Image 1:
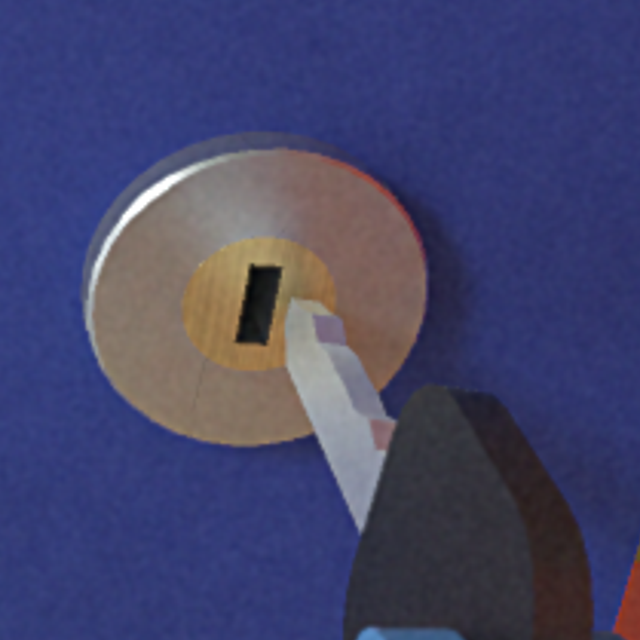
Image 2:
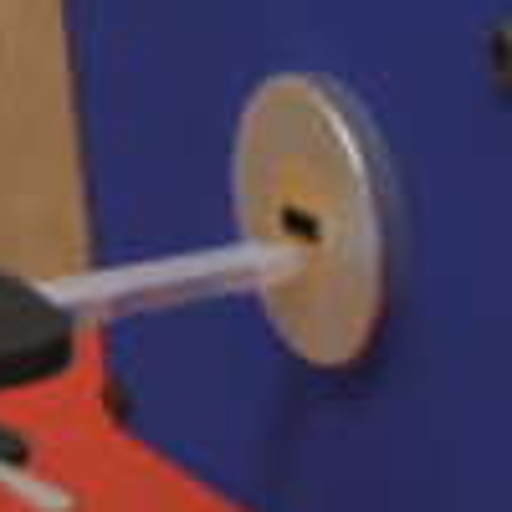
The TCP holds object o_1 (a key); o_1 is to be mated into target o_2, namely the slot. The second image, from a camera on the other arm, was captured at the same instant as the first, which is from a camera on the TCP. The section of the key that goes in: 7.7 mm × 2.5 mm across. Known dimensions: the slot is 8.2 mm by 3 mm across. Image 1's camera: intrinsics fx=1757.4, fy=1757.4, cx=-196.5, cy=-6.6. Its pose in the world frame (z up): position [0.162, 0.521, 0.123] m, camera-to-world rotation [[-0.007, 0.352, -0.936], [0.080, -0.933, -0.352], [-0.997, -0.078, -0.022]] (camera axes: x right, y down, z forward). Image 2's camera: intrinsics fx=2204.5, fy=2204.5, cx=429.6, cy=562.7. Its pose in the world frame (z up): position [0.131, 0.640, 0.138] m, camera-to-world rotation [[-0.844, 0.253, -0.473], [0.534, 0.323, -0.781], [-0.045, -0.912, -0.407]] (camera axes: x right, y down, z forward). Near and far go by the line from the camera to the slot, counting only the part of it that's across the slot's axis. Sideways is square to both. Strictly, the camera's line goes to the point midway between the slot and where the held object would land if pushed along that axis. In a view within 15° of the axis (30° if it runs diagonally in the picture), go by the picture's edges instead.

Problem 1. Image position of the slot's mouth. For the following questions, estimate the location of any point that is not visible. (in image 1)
(258, 304)
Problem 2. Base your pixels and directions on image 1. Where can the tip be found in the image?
(302, 311)
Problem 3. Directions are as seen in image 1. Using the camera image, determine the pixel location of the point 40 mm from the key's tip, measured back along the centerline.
(444, 602)
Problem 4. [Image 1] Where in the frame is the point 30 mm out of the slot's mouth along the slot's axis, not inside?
(355, 517)
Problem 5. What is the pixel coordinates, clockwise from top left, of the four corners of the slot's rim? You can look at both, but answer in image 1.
(249, 263), (283, 266), (267, 345), (234, 343)
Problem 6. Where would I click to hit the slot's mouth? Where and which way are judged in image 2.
(300, 224)
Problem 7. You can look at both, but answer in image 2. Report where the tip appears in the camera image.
(293, 260)
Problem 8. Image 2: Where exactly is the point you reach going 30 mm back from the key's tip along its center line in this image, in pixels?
(28, 312)
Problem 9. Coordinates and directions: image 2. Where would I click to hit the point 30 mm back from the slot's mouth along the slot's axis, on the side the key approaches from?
(31, 280)
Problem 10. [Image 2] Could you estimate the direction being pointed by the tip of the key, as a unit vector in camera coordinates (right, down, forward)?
[0.82, -0.24, 0.51]
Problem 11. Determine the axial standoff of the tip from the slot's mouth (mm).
1 mm
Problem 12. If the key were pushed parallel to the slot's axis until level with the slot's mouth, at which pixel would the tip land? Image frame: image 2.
(305, 258)
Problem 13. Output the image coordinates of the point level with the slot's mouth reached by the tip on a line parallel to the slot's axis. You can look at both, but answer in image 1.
(298, 303)
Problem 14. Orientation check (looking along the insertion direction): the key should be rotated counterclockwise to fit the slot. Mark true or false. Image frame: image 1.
True
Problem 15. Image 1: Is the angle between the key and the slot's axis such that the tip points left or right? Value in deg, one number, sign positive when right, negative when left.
0
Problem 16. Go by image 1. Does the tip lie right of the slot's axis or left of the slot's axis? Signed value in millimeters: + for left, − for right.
-3
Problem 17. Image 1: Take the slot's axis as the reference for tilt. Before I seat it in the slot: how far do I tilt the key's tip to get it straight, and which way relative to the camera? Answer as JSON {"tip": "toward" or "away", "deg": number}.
{"tip": "toward", "deg": 3}
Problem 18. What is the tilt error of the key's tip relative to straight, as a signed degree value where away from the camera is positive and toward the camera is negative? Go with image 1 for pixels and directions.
+3°
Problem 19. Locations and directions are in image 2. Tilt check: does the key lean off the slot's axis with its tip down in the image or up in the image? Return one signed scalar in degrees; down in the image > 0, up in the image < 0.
1
